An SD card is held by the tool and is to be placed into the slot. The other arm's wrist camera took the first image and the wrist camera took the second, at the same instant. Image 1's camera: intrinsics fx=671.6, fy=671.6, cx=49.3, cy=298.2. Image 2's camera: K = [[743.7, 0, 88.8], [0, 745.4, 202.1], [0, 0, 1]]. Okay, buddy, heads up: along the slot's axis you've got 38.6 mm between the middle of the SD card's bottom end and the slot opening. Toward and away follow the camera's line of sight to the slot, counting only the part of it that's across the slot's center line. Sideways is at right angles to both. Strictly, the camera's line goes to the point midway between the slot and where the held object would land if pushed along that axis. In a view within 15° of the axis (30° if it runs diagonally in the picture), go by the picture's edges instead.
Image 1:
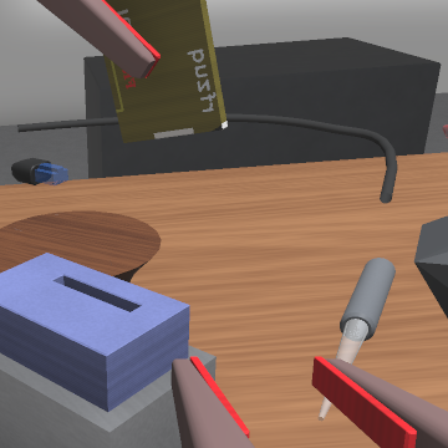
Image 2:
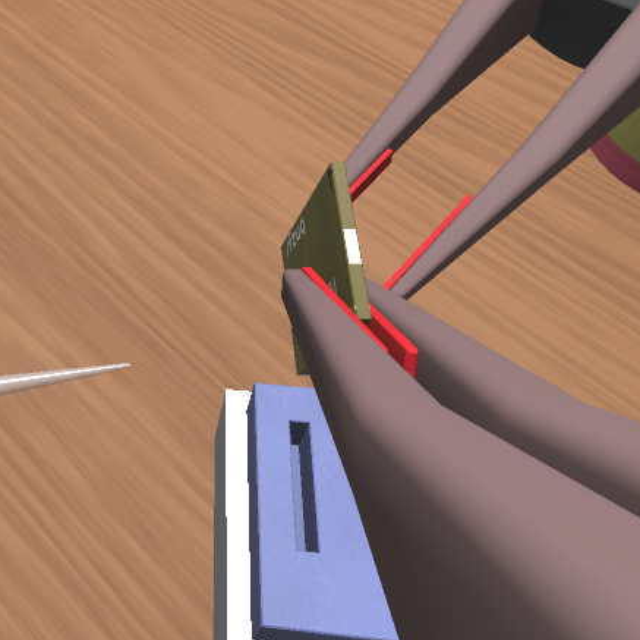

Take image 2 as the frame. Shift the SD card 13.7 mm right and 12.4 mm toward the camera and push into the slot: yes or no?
No. Tilt the SD card's top 8° left and 10° away from the camera, pivoting on its leading end. Twist it 6° clockwise, as seen from its top. Then make that move, and slide it straight in.
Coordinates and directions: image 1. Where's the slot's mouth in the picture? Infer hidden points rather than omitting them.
x=94, y=291
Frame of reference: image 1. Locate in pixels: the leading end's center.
x=172, y=135
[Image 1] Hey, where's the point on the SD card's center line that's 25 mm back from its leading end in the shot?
x=147, y=8
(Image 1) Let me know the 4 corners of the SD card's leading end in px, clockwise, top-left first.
x=123, y=143, x=128, y=140, x=227, y=127, x=222, y=130
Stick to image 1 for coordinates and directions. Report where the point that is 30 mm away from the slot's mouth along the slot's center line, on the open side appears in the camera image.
x=89, y=171
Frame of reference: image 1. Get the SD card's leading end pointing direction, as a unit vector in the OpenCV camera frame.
[0.26, 0.90, 0.34]
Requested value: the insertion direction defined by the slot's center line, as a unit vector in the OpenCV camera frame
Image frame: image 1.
[0.07, 0.88, 0.46]
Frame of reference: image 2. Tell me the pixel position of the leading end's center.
x=294, y=308
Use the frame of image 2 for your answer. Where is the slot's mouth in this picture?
x=303, y=482
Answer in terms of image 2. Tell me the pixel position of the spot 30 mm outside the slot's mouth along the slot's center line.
x=336, y=423
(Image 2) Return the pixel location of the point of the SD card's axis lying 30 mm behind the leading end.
x=346, y=242
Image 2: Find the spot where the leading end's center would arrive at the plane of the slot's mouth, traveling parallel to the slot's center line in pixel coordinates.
x=263, y=401
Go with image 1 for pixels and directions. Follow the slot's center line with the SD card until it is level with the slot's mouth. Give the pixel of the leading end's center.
x=169, y=301
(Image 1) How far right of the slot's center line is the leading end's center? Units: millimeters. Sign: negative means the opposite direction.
+17.7
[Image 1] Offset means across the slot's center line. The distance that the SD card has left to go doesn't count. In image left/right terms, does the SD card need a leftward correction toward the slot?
Yes
